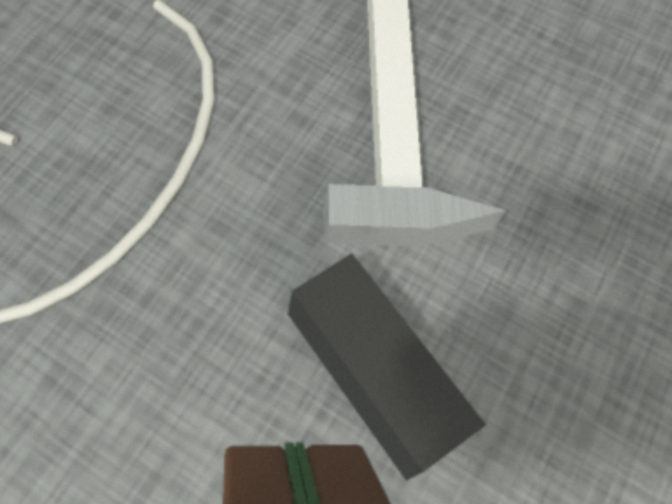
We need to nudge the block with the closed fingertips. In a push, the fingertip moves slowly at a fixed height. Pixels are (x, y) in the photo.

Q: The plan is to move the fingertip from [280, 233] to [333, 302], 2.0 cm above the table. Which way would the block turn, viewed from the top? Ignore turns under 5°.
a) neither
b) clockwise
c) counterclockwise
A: a

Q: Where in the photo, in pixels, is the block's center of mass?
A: [378, 364]
